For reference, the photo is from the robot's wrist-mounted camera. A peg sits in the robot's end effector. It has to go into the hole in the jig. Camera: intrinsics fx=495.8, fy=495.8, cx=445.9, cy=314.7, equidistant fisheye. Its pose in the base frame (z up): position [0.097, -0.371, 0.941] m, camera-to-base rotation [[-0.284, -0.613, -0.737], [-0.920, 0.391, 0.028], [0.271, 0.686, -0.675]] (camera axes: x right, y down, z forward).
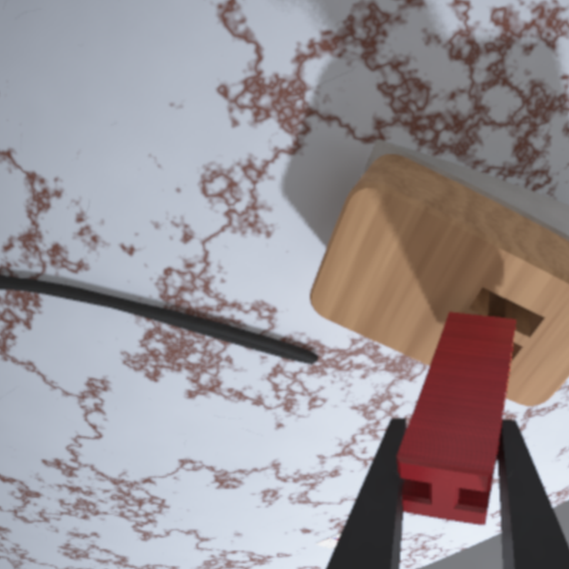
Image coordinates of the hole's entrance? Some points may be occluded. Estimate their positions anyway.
x=496, y=328
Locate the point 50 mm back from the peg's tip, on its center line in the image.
x=455, y=447
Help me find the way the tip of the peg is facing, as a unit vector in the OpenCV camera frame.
[0.19, -0.52, 0.83]
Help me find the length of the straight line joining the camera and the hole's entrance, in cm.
17.7 cm
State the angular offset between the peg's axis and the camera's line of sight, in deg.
36 degrees
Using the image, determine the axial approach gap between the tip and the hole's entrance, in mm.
7 mm
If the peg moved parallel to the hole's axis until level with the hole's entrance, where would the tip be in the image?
x=481, y=328
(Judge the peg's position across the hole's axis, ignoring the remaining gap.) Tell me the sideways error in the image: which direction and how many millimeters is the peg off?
Left, 5 mm
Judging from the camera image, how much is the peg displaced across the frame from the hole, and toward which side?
5 mm toward the left
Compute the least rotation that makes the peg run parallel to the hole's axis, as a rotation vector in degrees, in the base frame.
[4, -4, 0]
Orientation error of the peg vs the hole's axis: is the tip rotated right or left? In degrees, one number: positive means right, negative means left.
5
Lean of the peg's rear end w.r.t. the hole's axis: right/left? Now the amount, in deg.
Left, 5 degrees
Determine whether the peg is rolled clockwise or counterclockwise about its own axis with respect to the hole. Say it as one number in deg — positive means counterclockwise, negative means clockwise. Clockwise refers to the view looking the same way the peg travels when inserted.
25
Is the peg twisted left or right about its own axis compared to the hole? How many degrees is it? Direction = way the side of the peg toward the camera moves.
Left, 25 degrees
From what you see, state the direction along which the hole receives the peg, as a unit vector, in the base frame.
[-0.28, -0.29, -0.91]
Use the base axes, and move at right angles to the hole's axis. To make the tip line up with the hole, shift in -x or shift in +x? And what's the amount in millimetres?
-x, 1 mm
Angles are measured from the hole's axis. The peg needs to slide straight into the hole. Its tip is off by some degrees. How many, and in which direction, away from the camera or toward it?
2 degrees, away from the camera.
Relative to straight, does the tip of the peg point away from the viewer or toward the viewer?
away
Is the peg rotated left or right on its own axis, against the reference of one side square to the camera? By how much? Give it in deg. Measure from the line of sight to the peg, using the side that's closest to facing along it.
Left, 7 degrees
